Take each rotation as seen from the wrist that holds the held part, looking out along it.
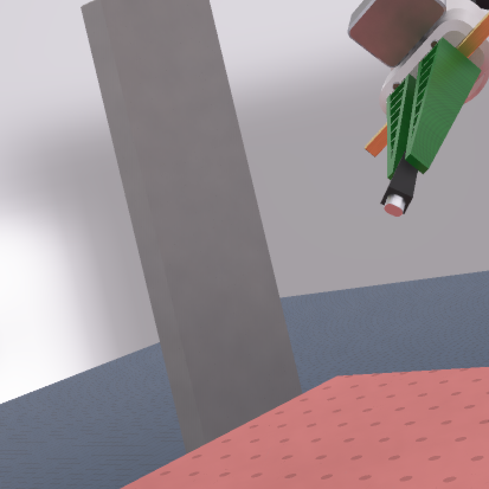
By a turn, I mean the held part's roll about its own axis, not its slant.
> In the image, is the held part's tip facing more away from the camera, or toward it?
Toward
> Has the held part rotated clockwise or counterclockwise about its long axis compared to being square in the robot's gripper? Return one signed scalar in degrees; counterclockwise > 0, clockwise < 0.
-16
